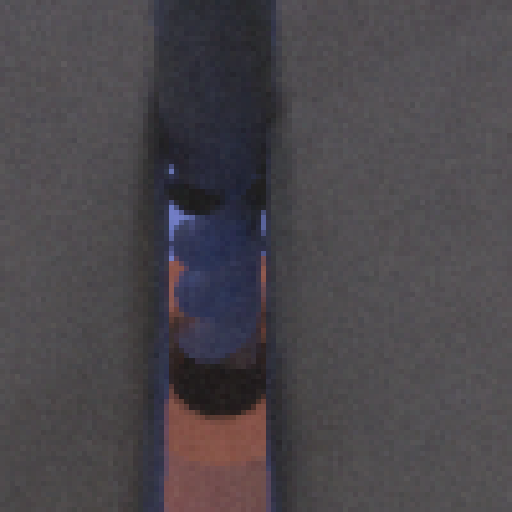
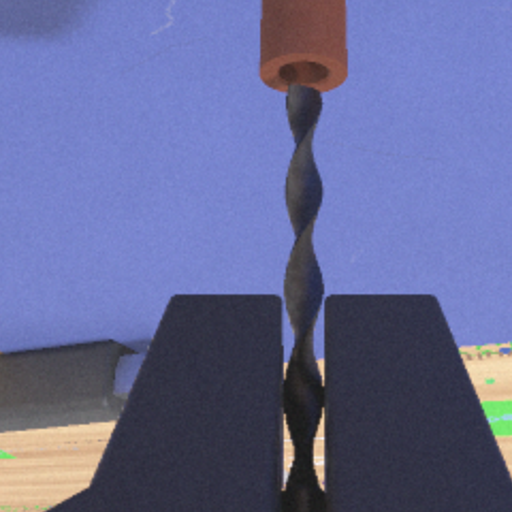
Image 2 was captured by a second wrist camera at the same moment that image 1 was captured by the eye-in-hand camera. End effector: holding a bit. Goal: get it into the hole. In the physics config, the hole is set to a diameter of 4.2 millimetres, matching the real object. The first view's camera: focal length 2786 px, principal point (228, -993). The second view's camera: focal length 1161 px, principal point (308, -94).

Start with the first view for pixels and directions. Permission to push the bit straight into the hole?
Yes. It's lined up and straight, so guide it straight in.
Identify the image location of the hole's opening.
(221, 353)
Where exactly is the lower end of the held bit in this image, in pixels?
(219, 340)
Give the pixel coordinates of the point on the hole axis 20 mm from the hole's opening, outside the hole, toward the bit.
(218, 233)
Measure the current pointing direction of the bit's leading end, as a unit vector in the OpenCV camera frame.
[0.00, 0.58, 0.82]
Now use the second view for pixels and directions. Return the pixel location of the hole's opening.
(303, 74)
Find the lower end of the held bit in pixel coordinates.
(304, 89)
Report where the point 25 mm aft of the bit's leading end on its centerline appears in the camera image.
(303, 413)
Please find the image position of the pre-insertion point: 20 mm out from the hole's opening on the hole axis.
(303, 320)
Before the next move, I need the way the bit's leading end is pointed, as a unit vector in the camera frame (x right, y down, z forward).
[0.00, -0.81, 0.59]
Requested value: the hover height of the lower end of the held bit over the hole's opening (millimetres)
1 mm
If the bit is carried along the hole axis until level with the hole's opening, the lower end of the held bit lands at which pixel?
(304, 75)
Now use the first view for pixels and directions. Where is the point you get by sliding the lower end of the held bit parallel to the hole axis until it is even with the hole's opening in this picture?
(219, 346)
